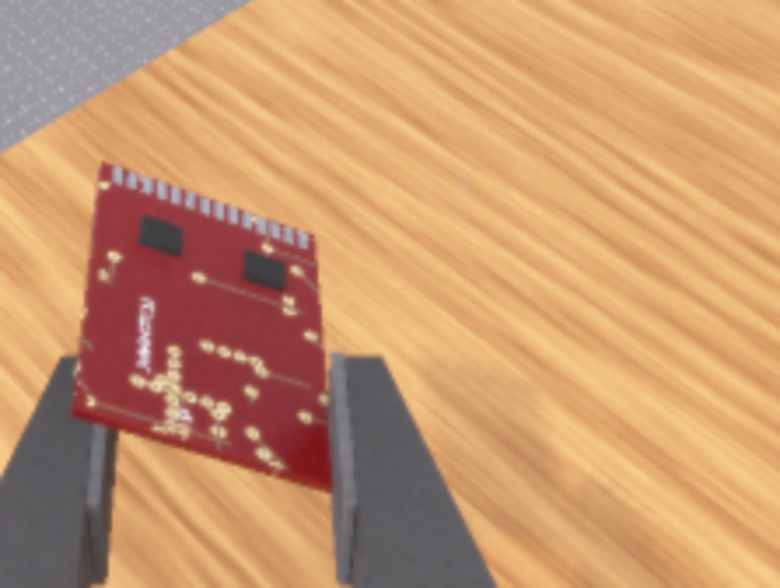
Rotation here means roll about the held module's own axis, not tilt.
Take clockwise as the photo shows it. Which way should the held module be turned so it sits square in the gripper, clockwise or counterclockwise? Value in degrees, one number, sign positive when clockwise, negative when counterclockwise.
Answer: -23
